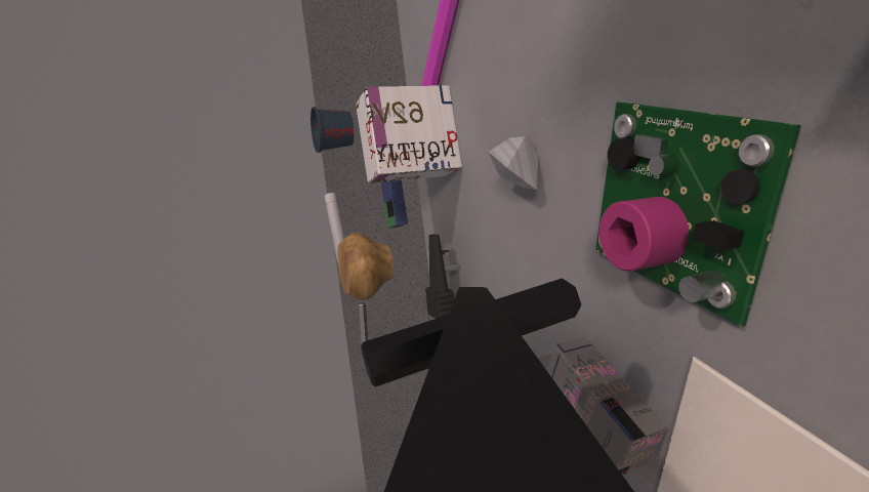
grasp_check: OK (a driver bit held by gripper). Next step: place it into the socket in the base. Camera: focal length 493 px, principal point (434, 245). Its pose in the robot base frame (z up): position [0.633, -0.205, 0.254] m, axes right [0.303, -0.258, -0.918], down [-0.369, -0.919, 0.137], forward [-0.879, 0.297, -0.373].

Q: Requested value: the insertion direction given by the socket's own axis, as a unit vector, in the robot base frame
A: [0.00, 0.00, -1.00]
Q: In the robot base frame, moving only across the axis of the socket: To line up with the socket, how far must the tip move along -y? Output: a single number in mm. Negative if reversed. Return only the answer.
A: -10.7
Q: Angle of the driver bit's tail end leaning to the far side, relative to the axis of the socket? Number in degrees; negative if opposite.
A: +7
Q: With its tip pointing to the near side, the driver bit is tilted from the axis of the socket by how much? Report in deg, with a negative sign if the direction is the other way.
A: +7
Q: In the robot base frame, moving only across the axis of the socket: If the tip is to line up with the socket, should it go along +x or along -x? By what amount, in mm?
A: 3.6 mm +x
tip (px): (570, 296)
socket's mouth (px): (622, 236)
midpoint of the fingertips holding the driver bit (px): (471, 315)
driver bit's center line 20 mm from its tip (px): (489, 323)
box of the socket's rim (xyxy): [608, 217, 637, 256]
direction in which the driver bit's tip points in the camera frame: [0.93, -0.26, 0.27]
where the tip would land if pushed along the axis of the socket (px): (629, 284)
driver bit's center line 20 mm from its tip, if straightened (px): (491, 313)
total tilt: 9 degrees
